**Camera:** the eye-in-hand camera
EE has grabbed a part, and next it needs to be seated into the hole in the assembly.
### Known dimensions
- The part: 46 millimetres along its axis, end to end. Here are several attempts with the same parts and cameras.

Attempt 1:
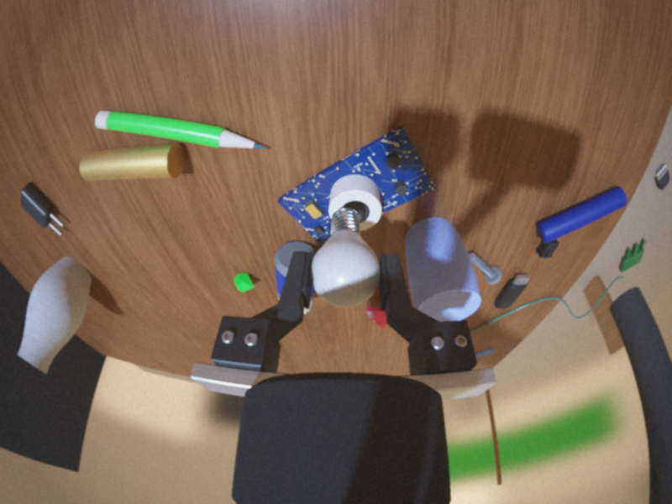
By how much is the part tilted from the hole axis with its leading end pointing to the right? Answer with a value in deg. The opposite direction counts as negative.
-1
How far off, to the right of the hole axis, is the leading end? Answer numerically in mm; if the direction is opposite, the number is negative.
-4.8
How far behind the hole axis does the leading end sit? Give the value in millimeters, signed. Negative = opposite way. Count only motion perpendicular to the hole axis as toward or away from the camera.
-1.7
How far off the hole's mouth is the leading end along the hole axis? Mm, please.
6.1 mm

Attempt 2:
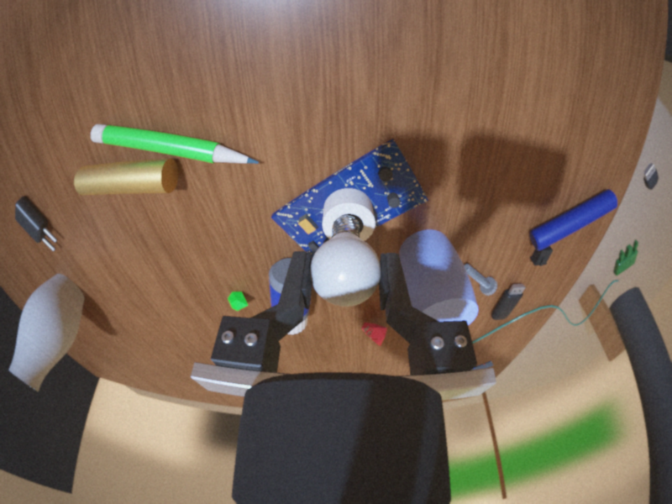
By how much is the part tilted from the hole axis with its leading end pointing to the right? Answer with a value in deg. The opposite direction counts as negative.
1
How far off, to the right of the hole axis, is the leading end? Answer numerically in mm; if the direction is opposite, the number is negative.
-1.6
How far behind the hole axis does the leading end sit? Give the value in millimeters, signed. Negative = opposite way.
-1.2
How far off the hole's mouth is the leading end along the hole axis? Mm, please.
1.8 mm

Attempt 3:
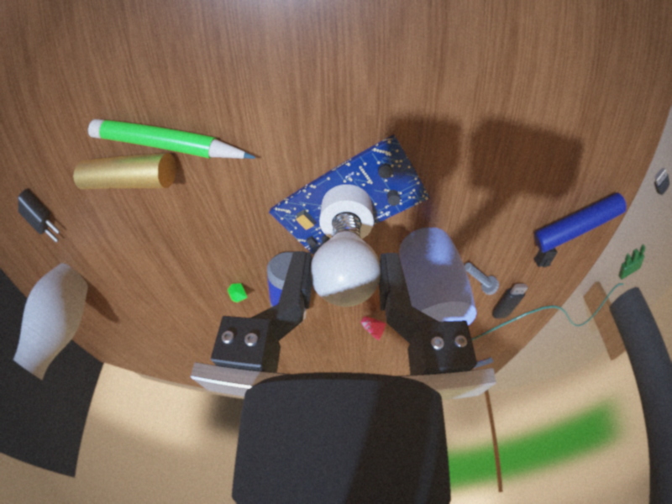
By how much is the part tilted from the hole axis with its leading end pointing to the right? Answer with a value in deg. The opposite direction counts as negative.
0
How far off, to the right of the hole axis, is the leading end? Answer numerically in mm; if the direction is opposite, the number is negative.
0.0
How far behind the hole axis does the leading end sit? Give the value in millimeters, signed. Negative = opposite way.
0.0
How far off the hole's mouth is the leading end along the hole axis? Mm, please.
0.2 mm

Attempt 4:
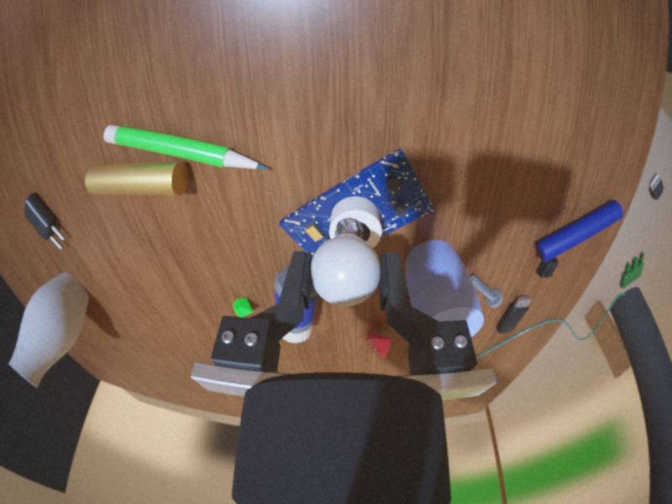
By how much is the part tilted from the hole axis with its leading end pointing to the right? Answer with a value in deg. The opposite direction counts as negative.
2
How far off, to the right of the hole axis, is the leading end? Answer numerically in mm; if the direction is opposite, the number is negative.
-3.3
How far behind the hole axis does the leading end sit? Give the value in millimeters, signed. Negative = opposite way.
-3.5
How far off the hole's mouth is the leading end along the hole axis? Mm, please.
0.4 mm

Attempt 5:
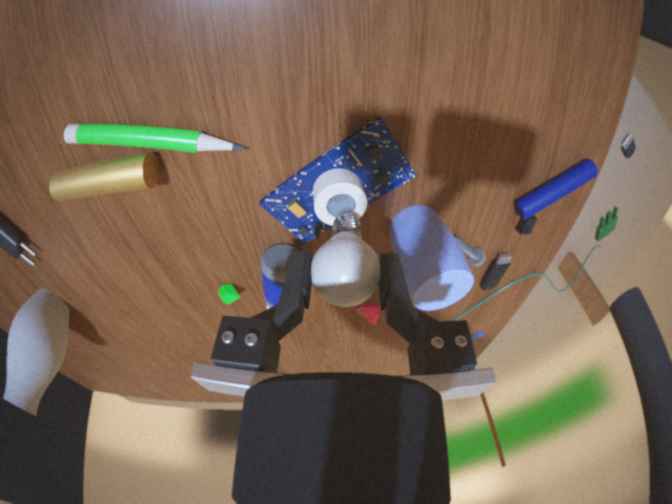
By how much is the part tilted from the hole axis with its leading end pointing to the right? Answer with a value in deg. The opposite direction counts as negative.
9
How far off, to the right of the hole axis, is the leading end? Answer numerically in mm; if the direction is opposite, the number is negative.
0.8
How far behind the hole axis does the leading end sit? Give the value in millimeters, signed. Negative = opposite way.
5.8
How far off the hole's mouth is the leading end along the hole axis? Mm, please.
7.3 mm

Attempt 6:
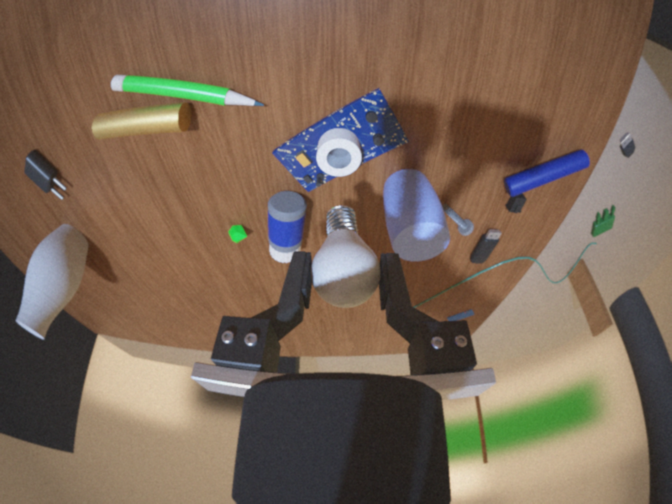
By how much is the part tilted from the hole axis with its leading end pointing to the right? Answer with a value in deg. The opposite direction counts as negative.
-3
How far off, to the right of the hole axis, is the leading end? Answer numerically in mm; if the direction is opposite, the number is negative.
0.8
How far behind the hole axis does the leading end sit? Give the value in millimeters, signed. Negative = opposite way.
2.9
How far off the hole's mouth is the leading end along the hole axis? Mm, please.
46.1 mm

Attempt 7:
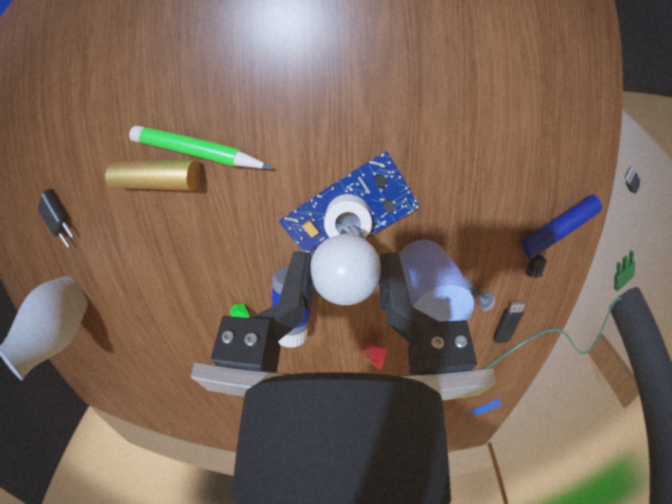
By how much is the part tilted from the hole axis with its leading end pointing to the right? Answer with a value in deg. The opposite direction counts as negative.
6
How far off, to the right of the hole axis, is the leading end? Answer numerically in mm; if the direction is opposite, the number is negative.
2.2
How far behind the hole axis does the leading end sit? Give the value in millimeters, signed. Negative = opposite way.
0.4
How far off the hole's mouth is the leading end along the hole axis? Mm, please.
16.4 mm

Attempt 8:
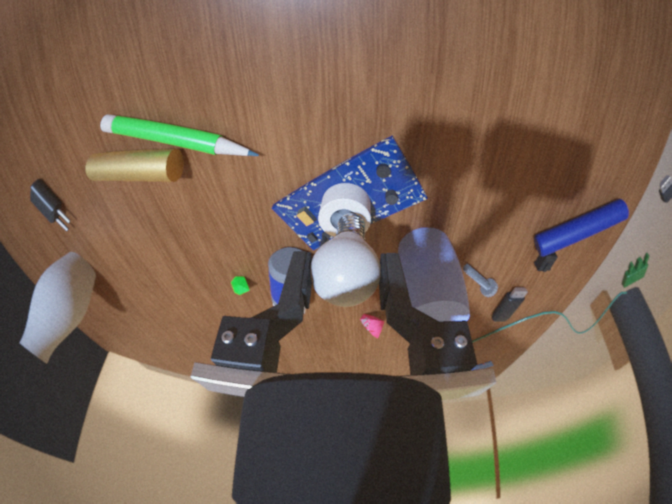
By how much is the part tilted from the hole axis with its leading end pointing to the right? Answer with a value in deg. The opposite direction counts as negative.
2
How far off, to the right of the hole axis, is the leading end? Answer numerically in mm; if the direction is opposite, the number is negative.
3.8
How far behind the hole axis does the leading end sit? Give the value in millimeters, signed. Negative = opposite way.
-1.9
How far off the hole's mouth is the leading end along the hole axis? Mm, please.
4.4 mm
